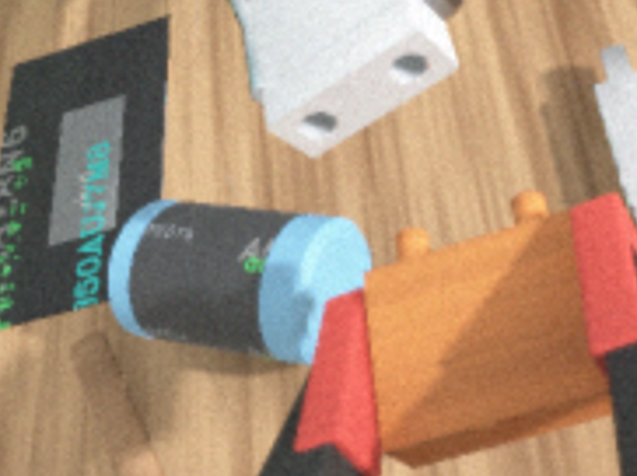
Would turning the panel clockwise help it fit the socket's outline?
No.
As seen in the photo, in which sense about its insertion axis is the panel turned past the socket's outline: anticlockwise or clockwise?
clockwise
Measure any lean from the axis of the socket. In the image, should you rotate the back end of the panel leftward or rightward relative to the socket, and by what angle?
Rightward, 5°
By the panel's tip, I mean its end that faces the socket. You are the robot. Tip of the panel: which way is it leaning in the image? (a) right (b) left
a
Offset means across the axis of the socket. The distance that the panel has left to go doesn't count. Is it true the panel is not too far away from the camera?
No
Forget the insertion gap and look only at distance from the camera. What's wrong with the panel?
Too far from the camera.
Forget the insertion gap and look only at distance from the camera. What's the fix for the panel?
Move it toward the camera.
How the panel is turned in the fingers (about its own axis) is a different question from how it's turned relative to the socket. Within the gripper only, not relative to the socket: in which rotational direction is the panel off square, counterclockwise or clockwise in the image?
Clockwise
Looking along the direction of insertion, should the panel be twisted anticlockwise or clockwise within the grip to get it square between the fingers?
anticlockwise
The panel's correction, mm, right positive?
-10.6 mm
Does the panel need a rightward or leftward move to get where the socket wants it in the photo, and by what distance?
Leftward, 10.6 mm
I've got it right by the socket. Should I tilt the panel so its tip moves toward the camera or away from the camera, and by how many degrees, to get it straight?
Tip away from the camera, 3°
